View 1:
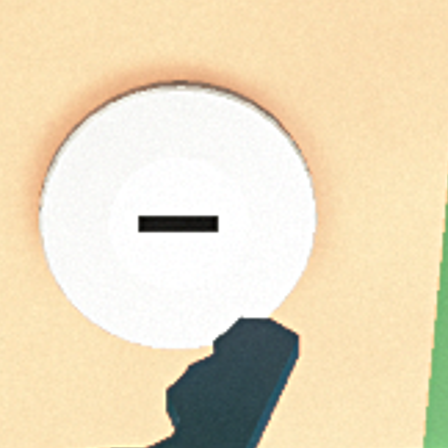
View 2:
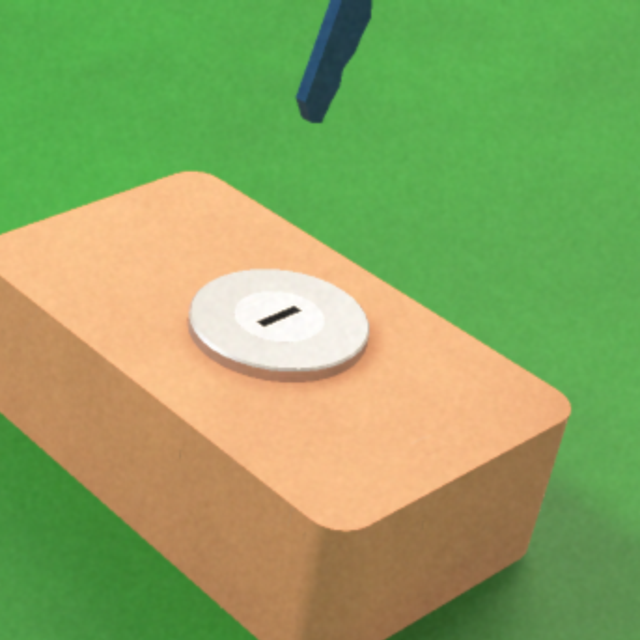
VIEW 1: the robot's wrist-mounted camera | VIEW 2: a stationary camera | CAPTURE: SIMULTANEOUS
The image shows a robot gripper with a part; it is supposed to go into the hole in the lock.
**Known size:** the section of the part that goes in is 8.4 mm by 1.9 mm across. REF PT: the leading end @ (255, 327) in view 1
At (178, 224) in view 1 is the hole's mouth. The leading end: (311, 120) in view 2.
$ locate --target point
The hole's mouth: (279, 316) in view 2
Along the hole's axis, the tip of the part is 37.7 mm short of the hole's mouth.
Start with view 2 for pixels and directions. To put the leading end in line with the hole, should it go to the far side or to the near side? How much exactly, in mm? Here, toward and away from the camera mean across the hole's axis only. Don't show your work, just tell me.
6.4 mm to the far side
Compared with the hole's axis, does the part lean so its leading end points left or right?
left
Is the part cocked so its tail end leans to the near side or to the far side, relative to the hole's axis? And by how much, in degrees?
12° to the far side
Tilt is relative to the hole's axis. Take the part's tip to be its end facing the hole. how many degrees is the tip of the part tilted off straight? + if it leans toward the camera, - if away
+12°
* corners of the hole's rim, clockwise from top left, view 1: (137, 214), (220, 214), (219, 233), (136, 233)
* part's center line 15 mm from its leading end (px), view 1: (214, 402)
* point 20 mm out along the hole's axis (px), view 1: (188, 296)
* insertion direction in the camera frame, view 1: [-0.01, -0.41, 0.91]
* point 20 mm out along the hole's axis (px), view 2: (296, 207)
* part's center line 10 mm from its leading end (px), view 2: (336, 52)
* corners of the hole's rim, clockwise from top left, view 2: (255, 321), (294, 305), (303, 311), (264, 327)
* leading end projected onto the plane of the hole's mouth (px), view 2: (277, 338)
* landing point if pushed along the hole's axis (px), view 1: (223, 182)
